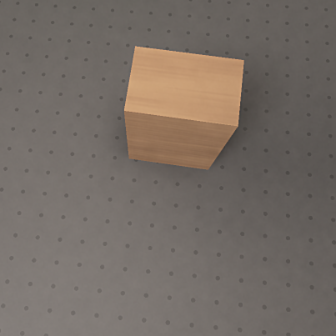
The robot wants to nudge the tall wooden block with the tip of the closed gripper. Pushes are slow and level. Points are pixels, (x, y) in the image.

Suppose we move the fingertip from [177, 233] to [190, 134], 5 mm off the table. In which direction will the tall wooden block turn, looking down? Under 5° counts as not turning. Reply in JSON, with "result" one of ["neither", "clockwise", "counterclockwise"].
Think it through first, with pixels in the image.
In the image, it goes mostly up.
The center of mass is at [177, 117]. Projected to the push's height, it's at [172, 136].
The push's line passes right of the center of mass.
Pushing up, right of the center of mass, turns it counterclockwise.
Answer: {"result": "counterclockwise"}
